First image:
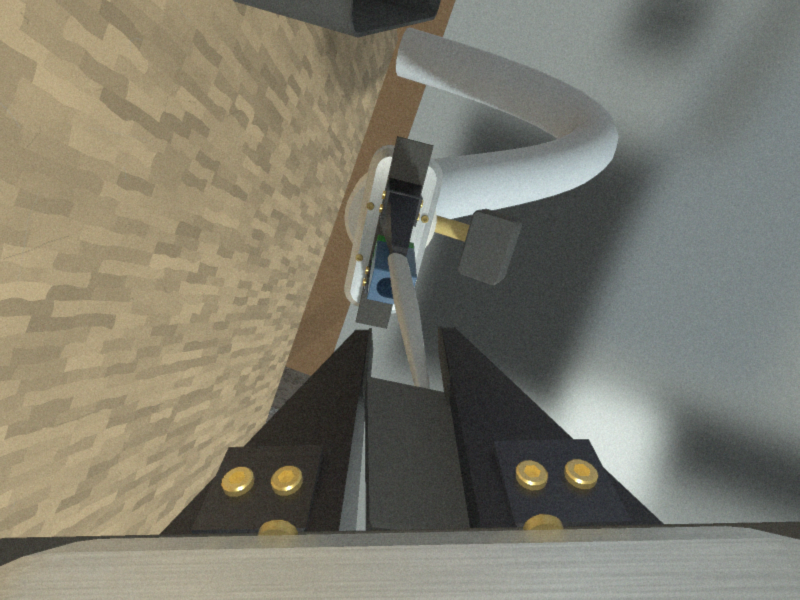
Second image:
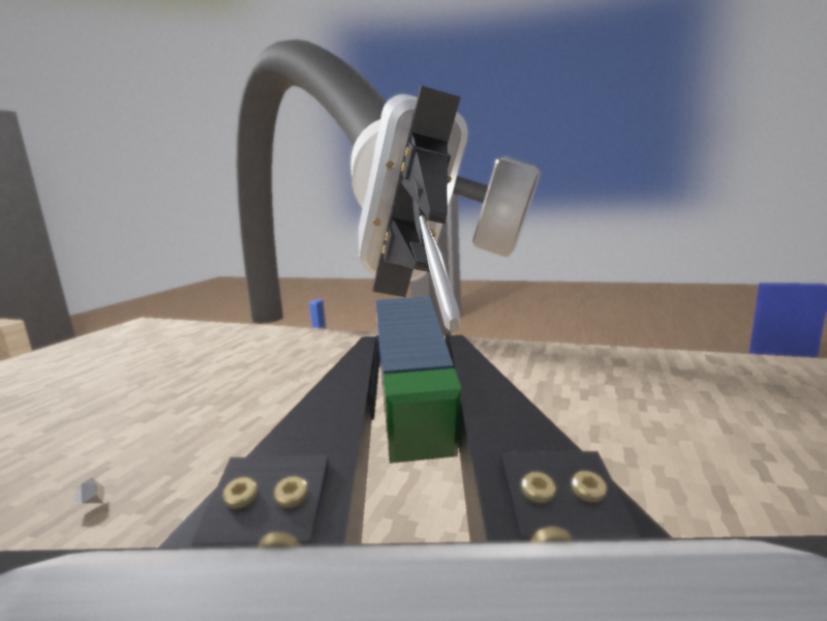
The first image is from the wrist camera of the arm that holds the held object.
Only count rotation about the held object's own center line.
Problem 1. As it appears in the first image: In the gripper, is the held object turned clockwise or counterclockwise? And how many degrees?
clockwise, 19°
